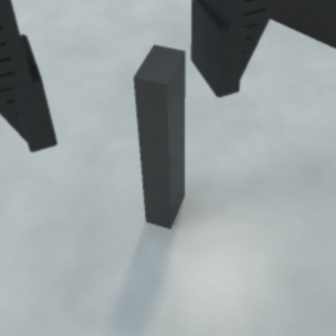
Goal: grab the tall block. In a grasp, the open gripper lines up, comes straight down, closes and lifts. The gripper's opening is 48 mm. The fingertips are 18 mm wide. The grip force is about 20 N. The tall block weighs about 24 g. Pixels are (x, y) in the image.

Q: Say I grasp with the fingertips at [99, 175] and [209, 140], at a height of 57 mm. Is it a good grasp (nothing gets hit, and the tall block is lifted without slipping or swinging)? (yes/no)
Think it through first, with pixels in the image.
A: Way in: clear.
The fingers overlap it by 37 mm from their tips.
They meet a corner or a slope.
That's too steep for friction to hold.
Answer: no
